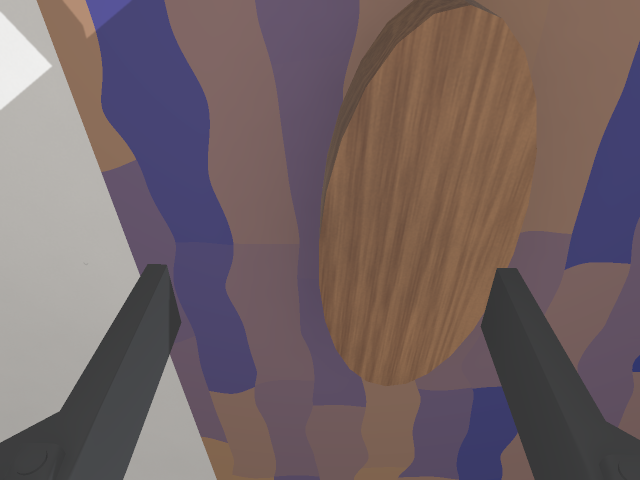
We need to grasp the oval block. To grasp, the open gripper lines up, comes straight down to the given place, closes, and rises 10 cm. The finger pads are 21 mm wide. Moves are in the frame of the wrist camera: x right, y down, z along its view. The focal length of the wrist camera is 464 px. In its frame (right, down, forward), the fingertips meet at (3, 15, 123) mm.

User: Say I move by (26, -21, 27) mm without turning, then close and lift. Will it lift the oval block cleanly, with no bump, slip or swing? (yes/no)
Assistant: yes

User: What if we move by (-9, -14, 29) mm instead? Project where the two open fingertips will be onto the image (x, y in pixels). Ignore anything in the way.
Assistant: (173, 241) and (427, 243)

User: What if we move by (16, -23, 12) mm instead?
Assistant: (243, 212) and (529, 214)

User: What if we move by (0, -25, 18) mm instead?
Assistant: (193, 205) and (467, 207)
